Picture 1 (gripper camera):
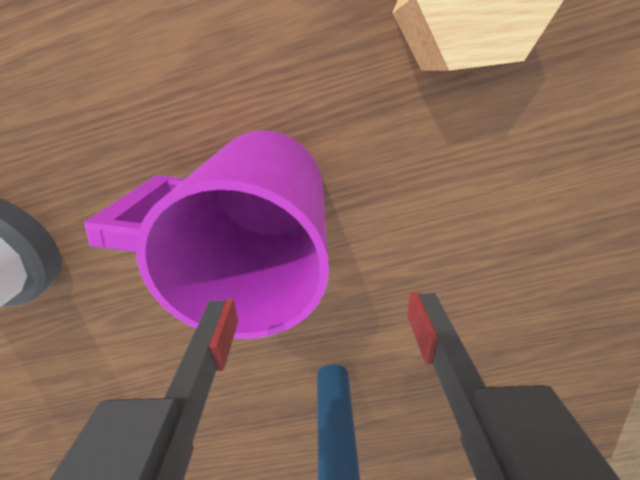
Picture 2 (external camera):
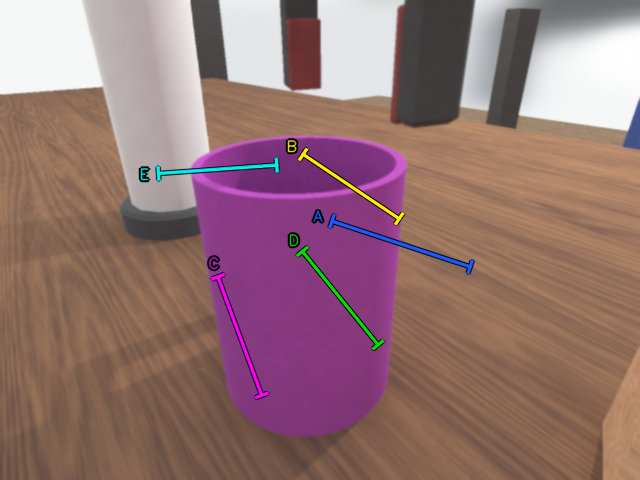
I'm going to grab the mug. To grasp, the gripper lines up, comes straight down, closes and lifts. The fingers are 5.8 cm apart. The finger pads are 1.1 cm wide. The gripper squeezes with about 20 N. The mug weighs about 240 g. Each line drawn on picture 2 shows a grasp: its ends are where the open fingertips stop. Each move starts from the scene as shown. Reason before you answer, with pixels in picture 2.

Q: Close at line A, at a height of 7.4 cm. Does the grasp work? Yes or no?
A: Open fingertips: [332, 221] and [470, 266]
Way in: clear.
The fingers overlap it by 2.8 cm from their tips.
Width at the pads: 0.6 cm
Once gripped, the pads press on it about 10° from head-on.
Weight: about 240 g
Center of mass: [302, 281], 4.0 cm horizontally from the middle of where it's gripped
The pads can hold that.
Answer: Yes

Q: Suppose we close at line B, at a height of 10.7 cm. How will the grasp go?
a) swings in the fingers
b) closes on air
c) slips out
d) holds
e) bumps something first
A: Open fingertips: [303, 154] and [399, 218]
Way in: clear.
Between the pads: nothing. They close 0.5 cm short of it.
Answer: b

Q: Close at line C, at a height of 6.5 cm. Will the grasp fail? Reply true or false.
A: Open fingertips: [217, 276] and [261, 395]
Way in: a finger hits the mug at [207, 179].
Answer: true

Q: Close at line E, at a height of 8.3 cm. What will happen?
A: Open fingertips: [158, 173] and [276, 165]
Way in: a finger hits the mug at [276, 152].
Answer: A finger hits the mug on the way in.
